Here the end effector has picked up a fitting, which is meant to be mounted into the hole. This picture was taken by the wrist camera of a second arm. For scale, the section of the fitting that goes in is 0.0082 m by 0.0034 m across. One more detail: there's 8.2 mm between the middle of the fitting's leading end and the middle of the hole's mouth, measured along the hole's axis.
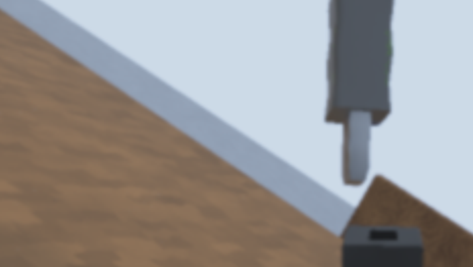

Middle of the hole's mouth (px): [382, 235]
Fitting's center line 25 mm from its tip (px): [359, 25]
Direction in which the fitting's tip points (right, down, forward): [-0.03, 1.00, -0.01]
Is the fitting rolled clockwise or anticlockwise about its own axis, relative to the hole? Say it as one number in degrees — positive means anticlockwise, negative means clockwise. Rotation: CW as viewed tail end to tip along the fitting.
10
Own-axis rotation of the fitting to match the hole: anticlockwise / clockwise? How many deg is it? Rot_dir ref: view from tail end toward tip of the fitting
Clockwise, 10 deg
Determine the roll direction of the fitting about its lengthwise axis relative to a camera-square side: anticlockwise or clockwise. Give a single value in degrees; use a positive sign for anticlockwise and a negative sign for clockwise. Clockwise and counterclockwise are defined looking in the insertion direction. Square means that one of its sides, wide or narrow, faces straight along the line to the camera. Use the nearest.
8
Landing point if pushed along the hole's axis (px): [353, 234]
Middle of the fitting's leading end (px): [354, 183]
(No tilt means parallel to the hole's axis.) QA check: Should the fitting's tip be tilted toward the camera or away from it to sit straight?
The tip should be tilted 15° away from the camera.
